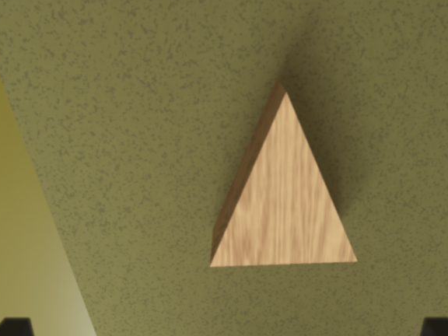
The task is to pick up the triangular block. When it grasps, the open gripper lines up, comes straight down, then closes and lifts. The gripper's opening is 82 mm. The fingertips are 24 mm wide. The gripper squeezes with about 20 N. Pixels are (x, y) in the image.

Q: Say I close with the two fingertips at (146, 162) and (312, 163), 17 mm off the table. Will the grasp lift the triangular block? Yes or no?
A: No
